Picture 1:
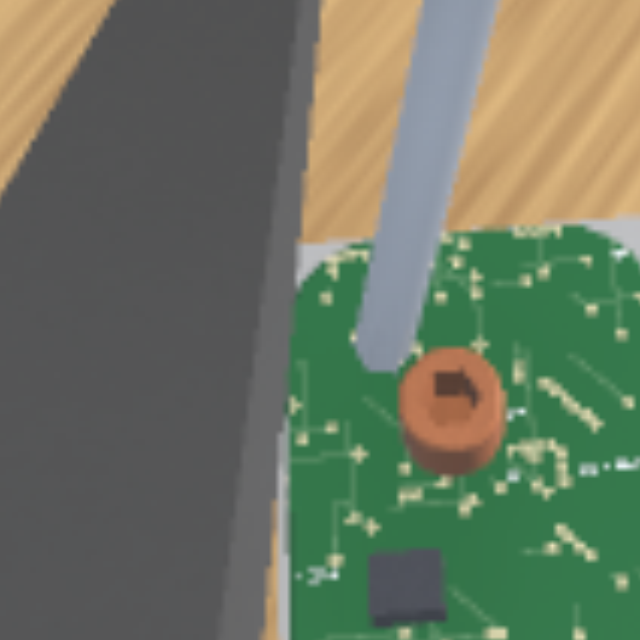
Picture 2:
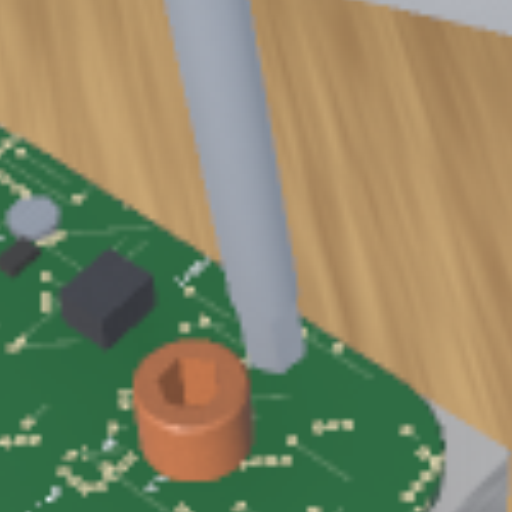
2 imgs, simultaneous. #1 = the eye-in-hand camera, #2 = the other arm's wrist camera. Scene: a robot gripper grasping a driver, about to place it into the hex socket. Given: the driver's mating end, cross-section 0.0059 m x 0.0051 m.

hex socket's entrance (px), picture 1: (450, 397)
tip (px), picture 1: (382, 349)
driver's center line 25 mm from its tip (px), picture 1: (410, 225)
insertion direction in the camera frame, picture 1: [-0.01, 0.58, 0.82]
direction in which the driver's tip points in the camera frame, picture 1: [-0.16, 0.64, 0.75]
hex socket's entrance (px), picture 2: (190, 382)
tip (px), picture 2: (275, 347)
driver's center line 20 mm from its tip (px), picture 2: (252, 231)
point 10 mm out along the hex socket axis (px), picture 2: (181, 312)
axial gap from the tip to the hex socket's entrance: 2 mm
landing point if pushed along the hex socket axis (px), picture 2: (276, 364)
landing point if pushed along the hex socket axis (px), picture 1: (383, 358)
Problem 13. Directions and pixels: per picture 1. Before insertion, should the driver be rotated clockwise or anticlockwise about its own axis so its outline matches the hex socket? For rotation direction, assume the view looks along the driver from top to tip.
anticlockwise
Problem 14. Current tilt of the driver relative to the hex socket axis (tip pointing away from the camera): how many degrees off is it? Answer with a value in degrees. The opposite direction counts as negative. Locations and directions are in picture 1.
-3.8
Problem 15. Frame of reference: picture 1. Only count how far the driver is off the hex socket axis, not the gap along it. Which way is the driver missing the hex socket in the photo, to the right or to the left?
It's missing it to the left.
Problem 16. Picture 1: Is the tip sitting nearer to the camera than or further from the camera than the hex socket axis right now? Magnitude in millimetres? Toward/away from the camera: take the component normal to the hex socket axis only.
5 mm further
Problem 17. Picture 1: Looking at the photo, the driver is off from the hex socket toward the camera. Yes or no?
No
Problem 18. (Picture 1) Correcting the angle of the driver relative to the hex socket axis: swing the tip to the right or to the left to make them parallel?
right
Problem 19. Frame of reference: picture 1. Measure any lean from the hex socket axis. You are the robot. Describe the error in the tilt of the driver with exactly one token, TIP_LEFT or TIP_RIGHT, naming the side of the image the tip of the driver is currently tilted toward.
TIP_LEFT
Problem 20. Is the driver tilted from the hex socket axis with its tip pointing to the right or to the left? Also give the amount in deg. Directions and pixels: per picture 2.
3.5° right
